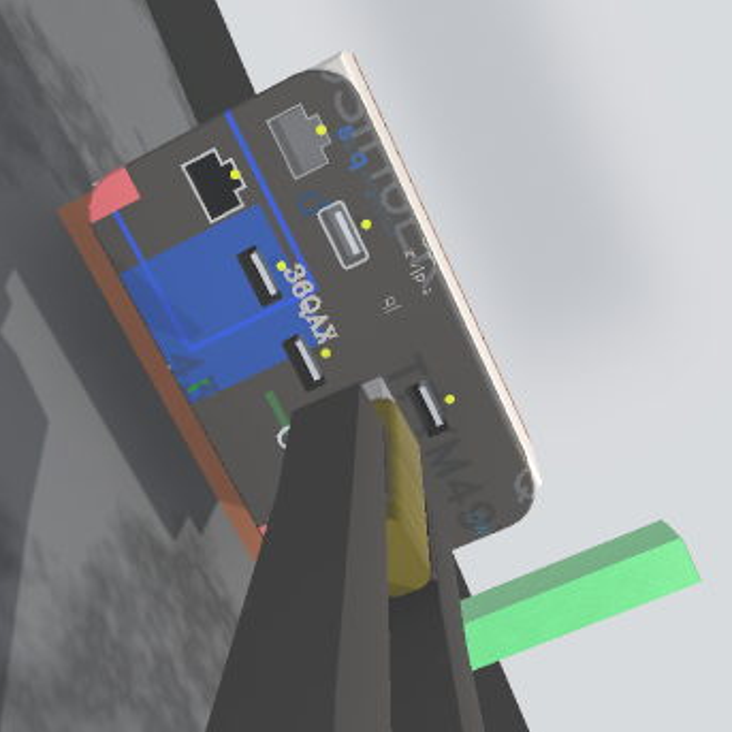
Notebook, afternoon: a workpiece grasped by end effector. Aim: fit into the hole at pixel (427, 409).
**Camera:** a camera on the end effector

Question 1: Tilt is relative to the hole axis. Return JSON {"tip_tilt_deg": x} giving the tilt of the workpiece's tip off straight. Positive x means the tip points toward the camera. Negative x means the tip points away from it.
{"tip_tilt_deg": 13}

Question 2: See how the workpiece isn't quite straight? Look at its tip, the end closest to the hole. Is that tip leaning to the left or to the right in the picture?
Left

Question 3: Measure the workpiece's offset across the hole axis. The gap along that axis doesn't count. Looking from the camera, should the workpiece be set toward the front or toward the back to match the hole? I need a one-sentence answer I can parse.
It should be set toward the back.

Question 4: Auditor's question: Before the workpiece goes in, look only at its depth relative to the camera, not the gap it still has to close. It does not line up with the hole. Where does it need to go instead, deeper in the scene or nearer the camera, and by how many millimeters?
Deeper in the scene, 4.3 mm

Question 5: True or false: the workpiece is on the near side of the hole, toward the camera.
True

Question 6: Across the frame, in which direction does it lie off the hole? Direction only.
left
